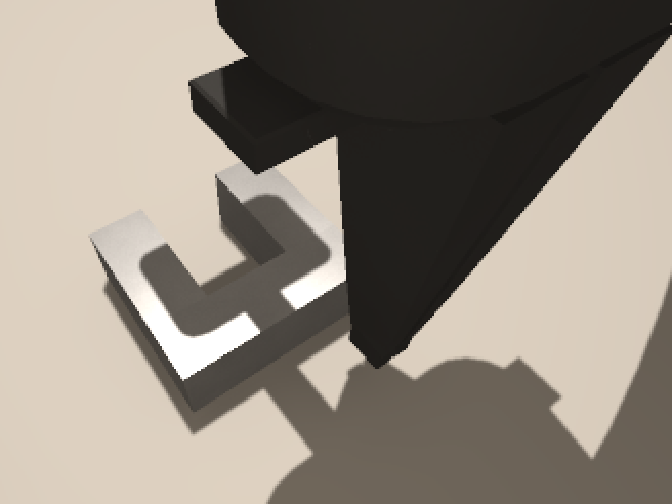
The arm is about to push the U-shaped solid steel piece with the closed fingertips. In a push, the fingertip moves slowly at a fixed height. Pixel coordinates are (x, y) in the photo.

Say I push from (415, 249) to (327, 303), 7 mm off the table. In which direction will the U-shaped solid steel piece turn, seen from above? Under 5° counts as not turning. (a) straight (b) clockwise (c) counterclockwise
b
